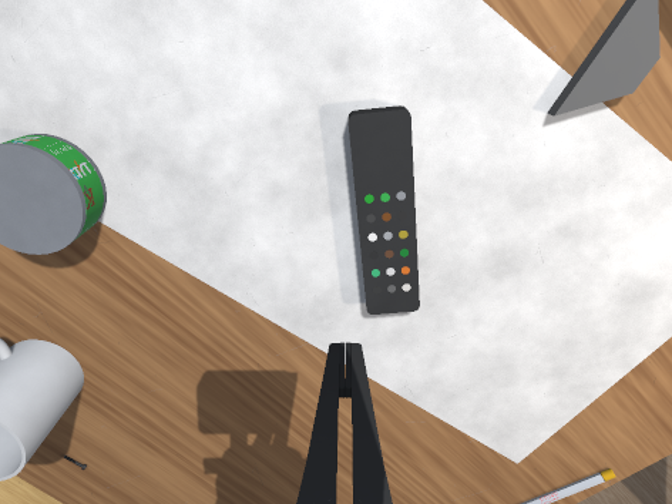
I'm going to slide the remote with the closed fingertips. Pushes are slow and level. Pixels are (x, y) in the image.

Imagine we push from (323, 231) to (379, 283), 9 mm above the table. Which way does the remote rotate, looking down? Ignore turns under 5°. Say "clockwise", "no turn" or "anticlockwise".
anticlockwise
